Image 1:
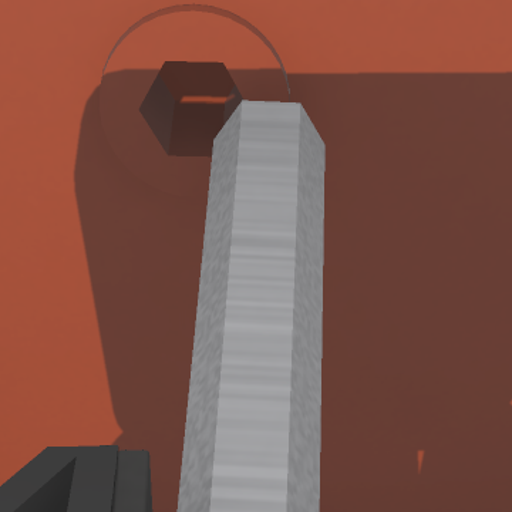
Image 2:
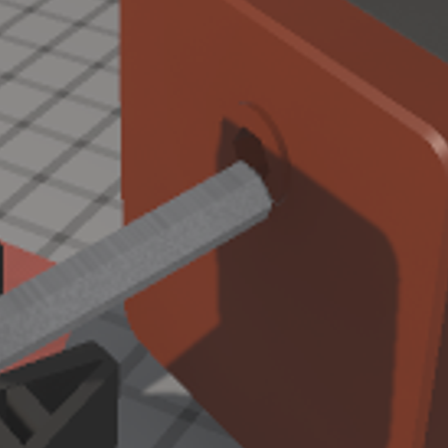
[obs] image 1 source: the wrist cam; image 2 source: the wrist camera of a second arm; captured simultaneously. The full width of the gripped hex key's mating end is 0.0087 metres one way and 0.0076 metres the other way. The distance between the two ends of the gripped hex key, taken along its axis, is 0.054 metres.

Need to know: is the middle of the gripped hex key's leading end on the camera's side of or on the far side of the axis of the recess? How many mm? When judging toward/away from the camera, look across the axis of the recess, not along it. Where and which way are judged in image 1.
Far side, 0.5 mm
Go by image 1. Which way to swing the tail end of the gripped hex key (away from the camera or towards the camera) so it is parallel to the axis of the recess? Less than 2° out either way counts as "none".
Towards
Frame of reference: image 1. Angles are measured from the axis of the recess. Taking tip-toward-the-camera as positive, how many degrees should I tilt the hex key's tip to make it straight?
-14 degrees
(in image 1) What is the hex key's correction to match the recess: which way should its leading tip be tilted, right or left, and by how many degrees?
Left, 2 degrees
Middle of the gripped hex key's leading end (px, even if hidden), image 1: [269, 137]
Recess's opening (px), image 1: [194, 110]
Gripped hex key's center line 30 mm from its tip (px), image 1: [251, 461]
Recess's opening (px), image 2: [251, 156]
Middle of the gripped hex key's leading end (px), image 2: [257, 187]
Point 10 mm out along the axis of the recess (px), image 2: [191, 177]
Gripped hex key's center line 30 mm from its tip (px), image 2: [67, 295]
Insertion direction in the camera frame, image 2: [0.81, -0.26, 0.53]
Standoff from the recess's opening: 3.2 mm
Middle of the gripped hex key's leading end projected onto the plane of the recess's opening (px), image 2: [276, 180]
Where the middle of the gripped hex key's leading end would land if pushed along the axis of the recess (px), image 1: [269, 119]
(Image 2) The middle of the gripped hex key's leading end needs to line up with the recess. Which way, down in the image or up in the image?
Up
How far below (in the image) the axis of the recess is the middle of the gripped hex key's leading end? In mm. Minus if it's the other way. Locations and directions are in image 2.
4.3
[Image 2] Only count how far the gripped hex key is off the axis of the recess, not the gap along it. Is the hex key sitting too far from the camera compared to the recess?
No
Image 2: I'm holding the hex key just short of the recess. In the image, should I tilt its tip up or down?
Down
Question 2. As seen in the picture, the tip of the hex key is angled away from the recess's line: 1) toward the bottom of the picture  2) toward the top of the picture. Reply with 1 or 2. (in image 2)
2
